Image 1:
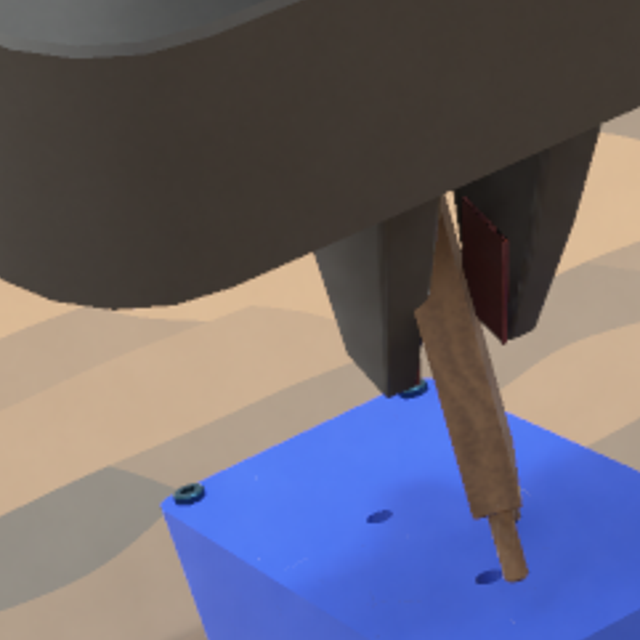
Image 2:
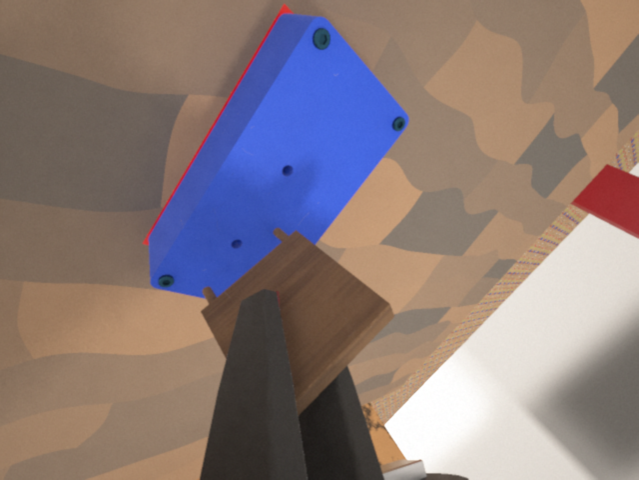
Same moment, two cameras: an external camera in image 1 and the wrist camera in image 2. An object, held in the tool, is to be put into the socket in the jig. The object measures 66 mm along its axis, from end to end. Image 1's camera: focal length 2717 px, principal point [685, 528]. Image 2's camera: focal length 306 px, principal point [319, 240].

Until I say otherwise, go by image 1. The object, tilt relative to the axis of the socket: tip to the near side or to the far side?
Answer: Near side

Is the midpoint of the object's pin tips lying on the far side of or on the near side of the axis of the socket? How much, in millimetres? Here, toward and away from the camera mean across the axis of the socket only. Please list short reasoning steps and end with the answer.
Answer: Image 1: tip at [514, 549], socket at [432, 546]
Image 2: tip at [242, 259], socket at [261, 208]
Let g be the gap along the axis, d the offset away from image 1's camera, and s the offset to the right in image 1
s ≈ 13.0 mm
In image 1 it looks -4.6 mm out along the axis: 0.9 g + 0.43 d - 0.01 s = -4.6
In image 2 it looks -18.3 mm across the axis (right is positive): 0.99 d + 0.12 s = -18.3
Solving: g = 4.6 mm, d = -20.1 mm
Answer: Near side, 20.1 mm

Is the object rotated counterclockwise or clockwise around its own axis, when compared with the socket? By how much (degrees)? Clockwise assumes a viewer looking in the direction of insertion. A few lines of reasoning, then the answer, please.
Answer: Across its tip, its midline runs from [502, 552] to [525, 546]
Matched to the socket, that would run from [504, 553] to [524, 545]
So it's rolled about 27° clockwise
Answer: Clockwise, 27°

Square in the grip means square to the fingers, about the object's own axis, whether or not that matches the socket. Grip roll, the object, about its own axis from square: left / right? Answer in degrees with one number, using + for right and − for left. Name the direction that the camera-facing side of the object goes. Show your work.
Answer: Across its tip, its midline runs from [502, 552] to [525, 546]
Square in the fingers, that would run from [504, 553] to [524, 545]
So it's rolled about 26° left
Answer: -26

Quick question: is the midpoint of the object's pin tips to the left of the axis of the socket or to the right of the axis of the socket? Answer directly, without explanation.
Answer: Right

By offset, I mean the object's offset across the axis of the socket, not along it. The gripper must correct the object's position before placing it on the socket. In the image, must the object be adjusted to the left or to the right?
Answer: To the left

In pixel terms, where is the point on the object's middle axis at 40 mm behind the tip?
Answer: [449, 319]

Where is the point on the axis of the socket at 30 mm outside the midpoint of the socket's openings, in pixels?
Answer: [385, 391]

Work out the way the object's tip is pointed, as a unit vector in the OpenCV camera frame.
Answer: [0.25, 0.94, 0.25]

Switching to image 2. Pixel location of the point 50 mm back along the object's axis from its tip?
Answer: [305, 332]

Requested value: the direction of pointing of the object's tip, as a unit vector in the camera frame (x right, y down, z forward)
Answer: [-0.59, -0.44, 0.68]

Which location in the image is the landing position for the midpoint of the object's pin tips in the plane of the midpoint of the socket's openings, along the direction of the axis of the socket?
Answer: [240, 253]

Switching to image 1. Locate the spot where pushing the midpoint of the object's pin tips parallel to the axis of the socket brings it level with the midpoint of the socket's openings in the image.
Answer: [521, 573]

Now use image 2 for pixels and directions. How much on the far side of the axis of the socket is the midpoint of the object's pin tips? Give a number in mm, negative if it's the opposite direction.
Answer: 17.2
